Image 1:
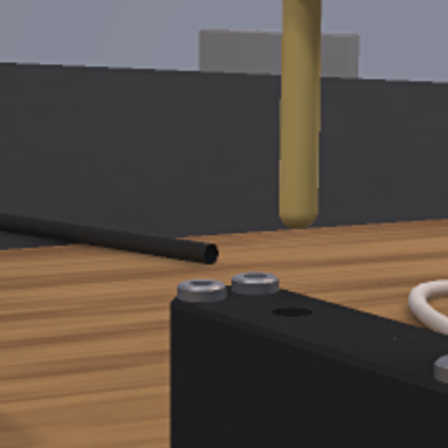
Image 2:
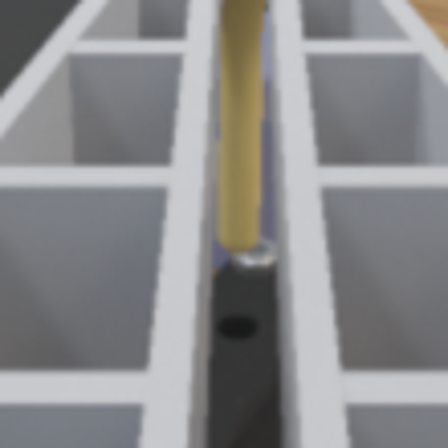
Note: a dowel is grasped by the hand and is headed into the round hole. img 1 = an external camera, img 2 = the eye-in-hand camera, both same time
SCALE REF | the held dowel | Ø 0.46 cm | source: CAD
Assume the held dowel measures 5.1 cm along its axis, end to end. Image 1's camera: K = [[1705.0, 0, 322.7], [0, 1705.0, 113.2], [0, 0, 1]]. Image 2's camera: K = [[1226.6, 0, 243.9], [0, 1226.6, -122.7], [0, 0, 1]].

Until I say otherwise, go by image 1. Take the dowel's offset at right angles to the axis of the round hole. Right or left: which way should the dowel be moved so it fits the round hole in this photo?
left

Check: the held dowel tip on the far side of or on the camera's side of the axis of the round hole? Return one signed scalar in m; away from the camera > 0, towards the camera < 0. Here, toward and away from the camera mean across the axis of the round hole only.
-0.0002

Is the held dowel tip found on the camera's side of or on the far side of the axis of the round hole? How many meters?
camera's side, 0.0002 m

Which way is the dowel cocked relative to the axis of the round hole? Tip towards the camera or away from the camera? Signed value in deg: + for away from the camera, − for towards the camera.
-1
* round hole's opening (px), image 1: (292, 312)
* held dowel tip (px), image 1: (298, 228)
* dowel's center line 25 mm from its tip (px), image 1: (301, 17)
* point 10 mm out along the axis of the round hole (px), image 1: (292, 229)
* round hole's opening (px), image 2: (237, 327)
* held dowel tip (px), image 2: (237, 251)
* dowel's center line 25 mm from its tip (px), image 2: (241, 40)
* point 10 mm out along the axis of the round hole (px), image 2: (237, 248)
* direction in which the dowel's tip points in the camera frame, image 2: [-0.02, 0.97, 0.23]
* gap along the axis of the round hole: 0.0101 m
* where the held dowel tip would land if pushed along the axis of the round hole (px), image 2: (238, 330)
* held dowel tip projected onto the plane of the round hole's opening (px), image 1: (297, 312)
